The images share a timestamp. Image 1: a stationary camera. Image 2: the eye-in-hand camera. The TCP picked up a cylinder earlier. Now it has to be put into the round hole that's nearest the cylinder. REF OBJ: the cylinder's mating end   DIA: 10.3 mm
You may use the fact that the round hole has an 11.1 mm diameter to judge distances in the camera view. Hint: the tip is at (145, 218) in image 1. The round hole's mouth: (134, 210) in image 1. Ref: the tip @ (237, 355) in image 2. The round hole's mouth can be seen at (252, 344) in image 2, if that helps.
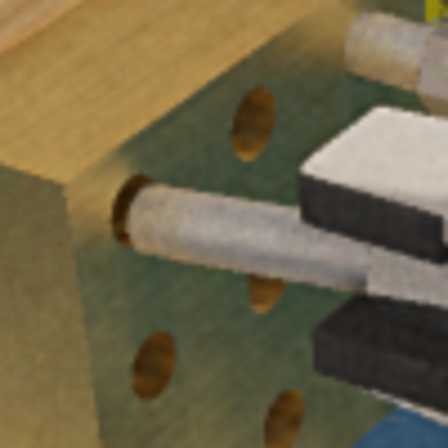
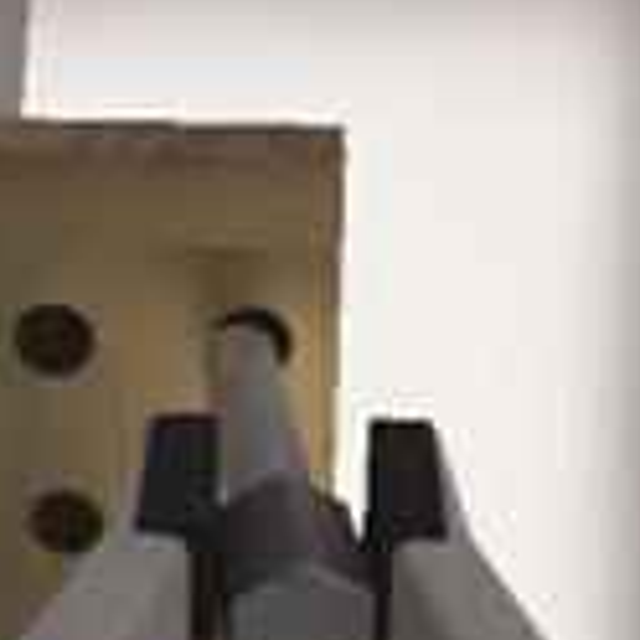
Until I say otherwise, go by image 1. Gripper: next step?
Swing the cylinder's tail end 6° toward the bottom of the picture and 5° away from the viewer, pivoting on its tip. Shift the cylinder 1 mm toward the top of the picture and 2 mm toward the viewer. Then slide it straight in.
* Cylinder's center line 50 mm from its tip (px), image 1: (417, 266)
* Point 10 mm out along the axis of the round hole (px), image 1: (188, 227)
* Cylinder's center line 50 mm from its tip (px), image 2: (283, 552)
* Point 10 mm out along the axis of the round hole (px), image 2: (250, 377)
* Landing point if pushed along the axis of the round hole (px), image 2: (238, 353)
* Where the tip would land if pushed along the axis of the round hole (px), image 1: (141, 217)

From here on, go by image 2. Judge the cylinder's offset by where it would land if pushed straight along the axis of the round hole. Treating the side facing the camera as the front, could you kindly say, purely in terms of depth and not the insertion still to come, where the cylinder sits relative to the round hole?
Behind it
